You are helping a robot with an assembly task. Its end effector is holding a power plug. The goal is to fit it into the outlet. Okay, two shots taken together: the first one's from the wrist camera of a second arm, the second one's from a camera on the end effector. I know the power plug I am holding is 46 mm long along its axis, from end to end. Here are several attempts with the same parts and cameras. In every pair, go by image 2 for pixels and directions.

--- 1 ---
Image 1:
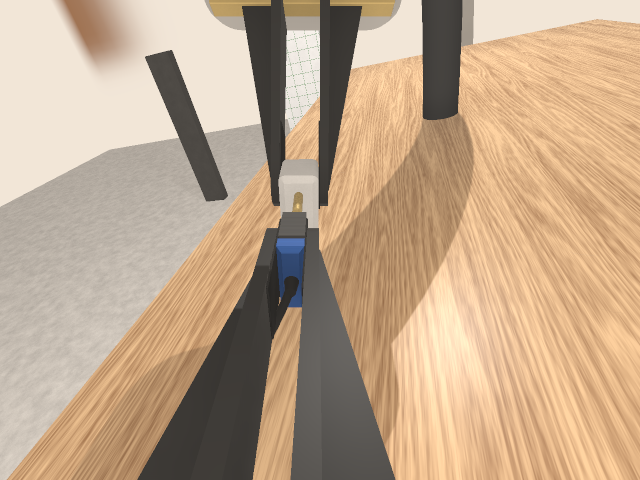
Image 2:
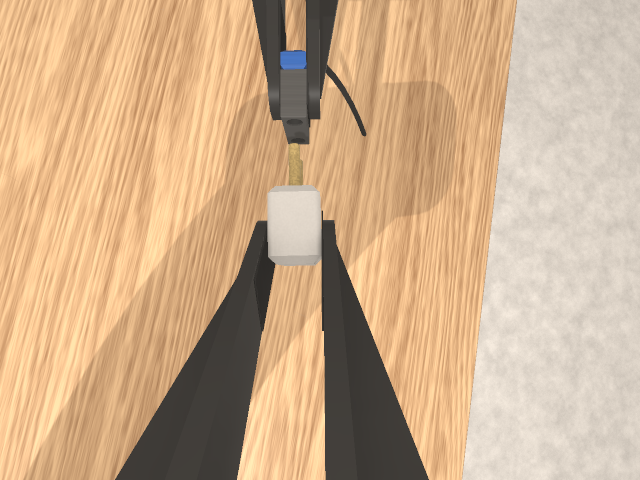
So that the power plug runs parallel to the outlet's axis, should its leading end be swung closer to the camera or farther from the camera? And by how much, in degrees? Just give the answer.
0°
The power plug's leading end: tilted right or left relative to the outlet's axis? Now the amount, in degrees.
1° left
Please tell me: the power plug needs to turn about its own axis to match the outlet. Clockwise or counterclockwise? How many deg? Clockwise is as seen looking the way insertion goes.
0°

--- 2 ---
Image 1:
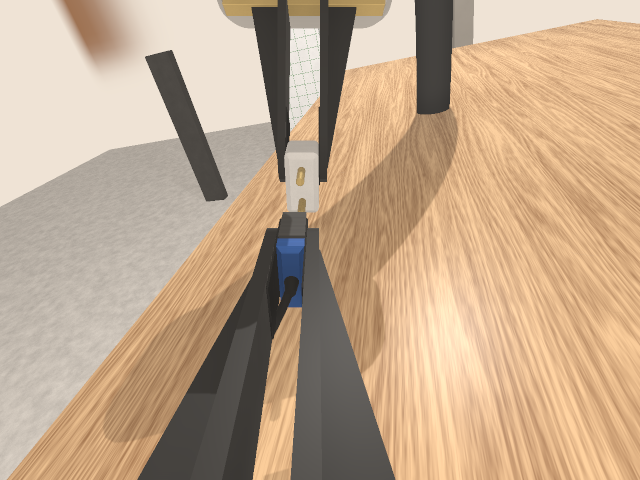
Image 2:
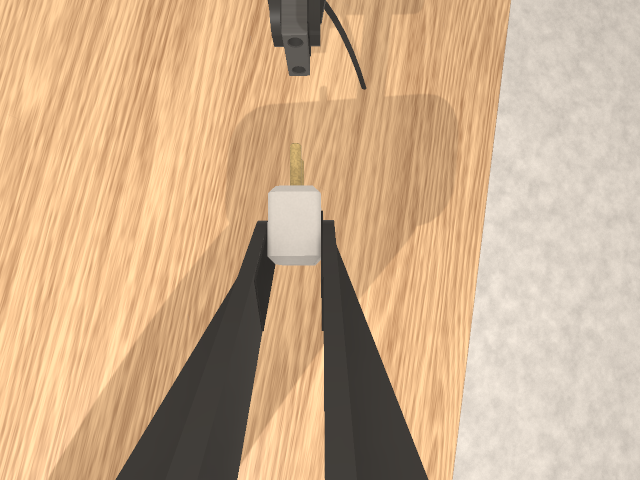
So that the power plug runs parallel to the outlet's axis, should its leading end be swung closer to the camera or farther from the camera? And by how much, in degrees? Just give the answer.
0°
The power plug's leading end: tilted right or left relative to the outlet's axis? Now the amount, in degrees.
0°
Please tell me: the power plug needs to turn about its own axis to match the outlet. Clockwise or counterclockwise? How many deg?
0°

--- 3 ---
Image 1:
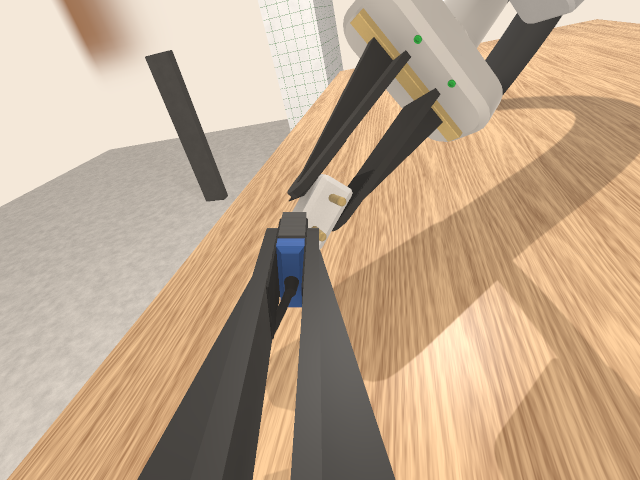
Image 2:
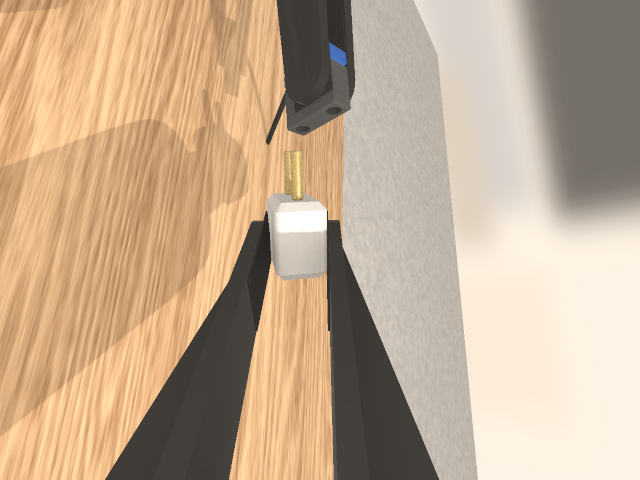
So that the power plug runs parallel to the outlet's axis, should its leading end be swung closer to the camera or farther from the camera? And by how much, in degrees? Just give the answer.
23° farther
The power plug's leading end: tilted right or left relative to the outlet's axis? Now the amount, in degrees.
3° right
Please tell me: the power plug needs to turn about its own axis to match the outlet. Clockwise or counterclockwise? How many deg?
33° clockwise

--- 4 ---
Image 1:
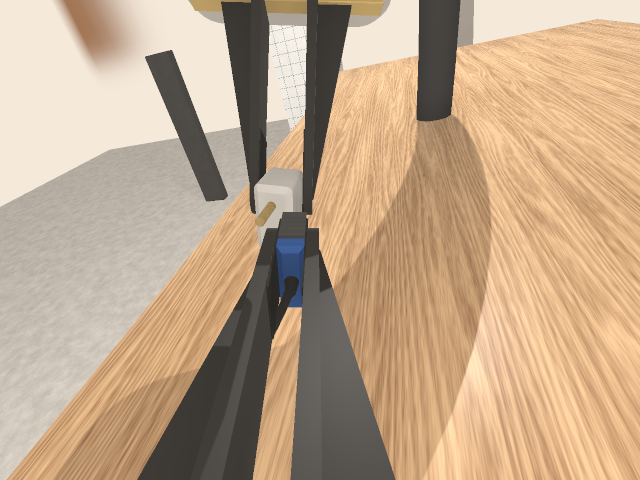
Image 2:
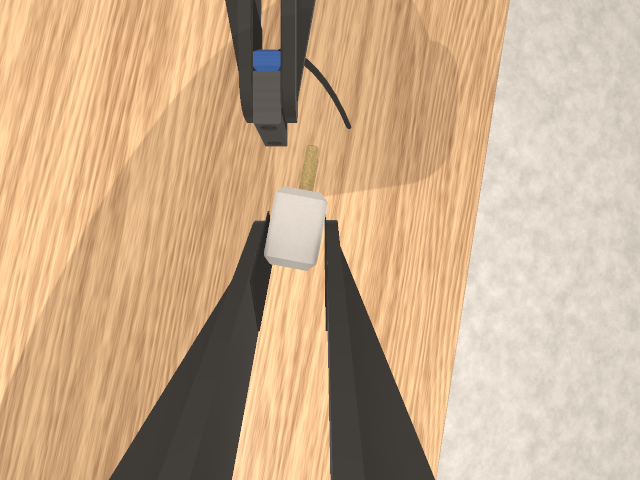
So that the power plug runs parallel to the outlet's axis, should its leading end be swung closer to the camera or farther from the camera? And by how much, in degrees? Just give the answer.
1° farther
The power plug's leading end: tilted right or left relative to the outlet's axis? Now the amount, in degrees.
11° right
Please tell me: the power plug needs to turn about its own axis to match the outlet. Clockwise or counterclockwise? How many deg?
1° clockwise

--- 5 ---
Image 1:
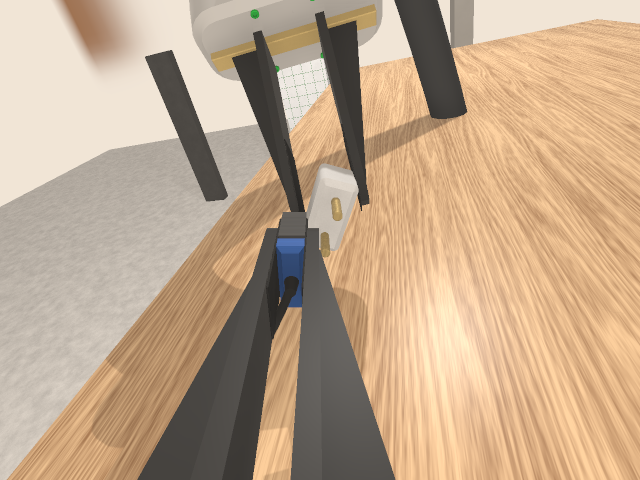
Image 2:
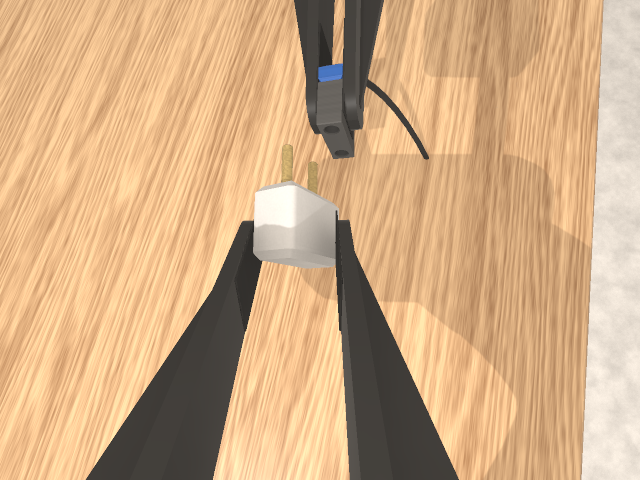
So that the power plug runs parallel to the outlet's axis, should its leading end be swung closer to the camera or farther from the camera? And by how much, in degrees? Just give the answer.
3° farther
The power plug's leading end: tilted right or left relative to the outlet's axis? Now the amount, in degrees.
2° left
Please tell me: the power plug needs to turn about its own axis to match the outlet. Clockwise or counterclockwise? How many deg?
15° clockwise
